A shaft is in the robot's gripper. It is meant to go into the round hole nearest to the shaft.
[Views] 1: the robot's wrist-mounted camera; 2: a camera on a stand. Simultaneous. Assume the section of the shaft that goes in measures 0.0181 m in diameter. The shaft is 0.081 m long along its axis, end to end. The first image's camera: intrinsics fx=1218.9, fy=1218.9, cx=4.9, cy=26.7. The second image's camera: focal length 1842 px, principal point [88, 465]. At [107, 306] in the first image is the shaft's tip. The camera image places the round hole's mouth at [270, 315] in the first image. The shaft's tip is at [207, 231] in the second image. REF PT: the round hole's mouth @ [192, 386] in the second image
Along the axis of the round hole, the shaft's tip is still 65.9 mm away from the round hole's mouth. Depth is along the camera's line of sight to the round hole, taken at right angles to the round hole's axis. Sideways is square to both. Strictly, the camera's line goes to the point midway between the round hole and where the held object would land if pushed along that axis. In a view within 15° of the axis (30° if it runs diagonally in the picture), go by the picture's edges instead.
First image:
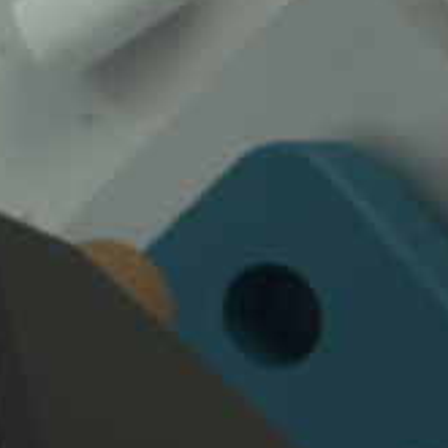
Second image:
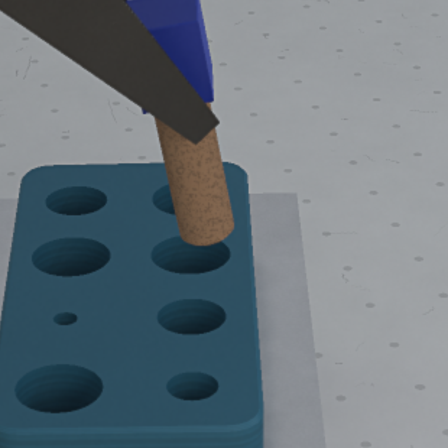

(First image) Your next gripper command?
Swing the shaft's back end 6.8 deg toward the top of the picture and 8.5 deg further from the camera, pivoting on its tip. Shift the shaft 8.3 mm toward the bottom of the picture and 5.3 mm further from the camera. Then slide it straight in.
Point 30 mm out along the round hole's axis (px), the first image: [202, 340]
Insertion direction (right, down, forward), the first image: [0.54, 0.07, 0.84]
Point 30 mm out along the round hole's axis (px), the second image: [191, 313]
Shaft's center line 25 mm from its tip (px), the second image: [194, 167]
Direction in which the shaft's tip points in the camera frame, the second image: [0.21, 0.74, 0.64]
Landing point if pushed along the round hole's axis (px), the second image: [208, 398]
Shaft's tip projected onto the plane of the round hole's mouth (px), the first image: [281, 261]
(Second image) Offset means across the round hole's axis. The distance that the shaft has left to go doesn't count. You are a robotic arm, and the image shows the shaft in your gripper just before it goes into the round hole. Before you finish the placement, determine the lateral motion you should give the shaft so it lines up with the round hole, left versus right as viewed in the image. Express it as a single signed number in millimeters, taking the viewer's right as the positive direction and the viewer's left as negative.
-5.7 mm
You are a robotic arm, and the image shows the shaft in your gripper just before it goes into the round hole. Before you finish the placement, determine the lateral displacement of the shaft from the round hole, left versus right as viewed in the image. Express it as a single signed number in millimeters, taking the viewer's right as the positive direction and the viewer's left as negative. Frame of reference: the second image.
+5.7 mm
